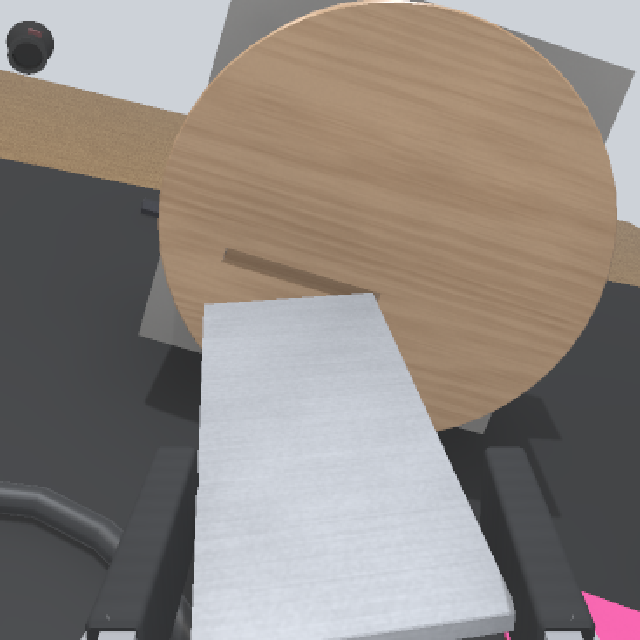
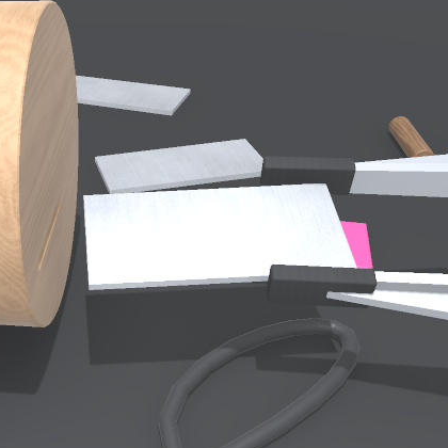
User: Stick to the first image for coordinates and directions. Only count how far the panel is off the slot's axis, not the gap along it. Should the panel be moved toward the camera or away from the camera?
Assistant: toward the camera
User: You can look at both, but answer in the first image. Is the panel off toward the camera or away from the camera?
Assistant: away from the camera
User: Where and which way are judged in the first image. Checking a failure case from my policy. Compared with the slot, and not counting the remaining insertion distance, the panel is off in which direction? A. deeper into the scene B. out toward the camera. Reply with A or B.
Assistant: A
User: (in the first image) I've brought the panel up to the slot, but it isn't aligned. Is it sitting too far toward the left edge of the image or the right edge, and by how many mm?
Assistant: The left edge, 2 mm
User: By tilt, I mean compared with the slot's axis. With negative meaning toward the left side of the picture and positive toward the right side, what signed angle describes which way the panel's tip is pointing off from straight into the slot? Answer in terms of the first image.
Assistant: -10°
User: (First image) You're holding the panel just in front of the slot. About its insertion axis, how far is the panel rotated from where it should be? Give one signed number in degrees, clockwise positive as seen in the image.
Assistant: -18°
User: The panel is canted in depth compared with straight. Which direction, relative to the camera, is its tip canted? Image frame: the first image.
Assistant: Toward the camera
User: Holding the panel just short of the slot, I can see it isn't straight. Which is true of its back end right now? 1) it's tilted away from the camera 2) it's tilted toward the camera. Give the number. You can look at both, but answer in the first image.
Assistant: 1
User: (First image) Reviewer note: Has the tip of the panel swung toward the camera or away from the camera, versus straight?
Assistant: The tip has swung 2° toward the camera.
